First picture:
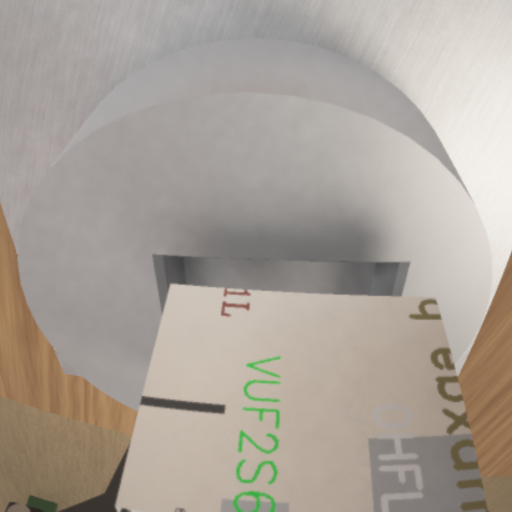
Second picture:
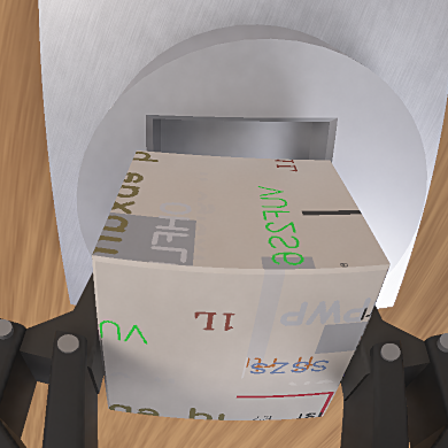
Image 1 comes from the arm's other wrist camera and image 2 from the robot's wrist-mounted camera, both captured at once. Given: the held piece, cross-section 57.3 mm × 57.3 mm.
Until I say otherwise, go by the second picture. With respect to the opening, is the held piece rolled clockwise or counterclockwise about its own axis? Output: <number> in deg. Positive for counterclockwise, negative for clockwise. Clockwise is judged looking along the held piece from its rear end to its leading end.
-2
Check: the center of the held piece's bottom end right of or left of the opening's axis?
Left
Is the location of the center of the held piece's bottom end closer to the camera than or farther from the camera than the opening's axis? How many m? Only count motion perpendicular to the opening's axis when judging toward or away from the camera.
Farther, 0.0047 m
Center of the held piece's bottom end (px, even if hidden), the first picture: [293, 370]
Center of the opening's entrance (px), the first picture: [277, 343]
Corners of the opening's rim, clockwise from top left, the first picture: [161, 260], [401, 267], [364, 400], [182, 394]
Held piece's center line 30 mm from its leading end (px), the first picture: [291, 478]
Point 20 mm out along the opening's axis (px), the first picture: [275, 404]
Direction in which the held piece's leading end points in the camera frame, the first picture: [0.08, -0.52, 0.85]
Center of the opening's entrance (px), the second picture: [238, 202]
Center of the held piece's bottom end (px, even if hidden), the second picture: [226, 235]
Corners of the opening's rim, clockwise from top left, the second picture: [151, 120], [331, 123], [309, 264], [154, 263]
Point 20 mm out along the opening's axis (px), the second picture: [241, 235]
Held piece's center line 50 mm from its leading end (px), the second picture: [229, 357]
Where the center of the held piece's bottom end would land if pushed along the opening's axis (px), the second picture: [225, 214]
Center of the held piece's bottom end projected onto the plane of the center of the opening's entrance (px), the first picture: [293, 331]
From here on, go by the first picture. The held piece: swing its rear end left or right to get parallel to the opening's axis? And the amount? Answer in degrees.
0 degrees
